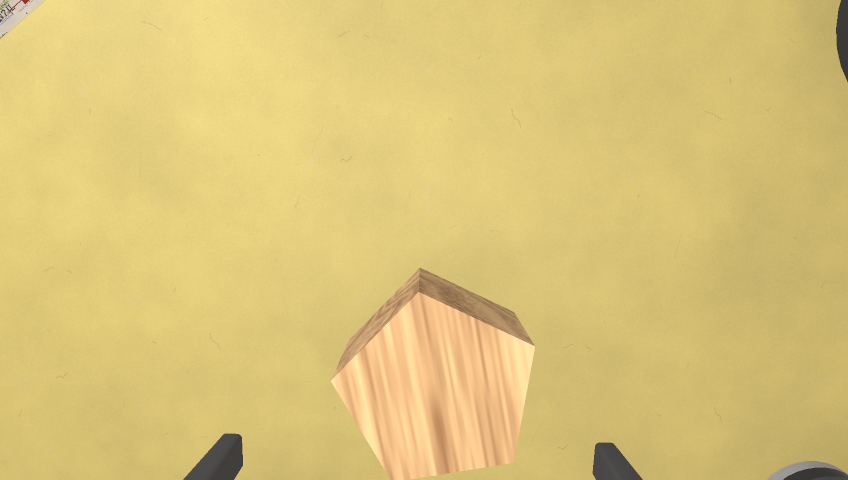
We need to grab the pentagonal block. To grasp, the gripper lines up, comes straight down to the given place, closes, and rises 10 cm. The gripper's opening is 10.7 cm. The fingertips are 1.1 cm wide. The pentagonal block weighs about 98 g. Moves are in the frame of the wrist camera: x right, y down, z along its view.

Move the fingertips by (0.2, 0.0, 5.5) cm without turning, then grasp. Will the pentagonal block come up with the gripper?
Yes.
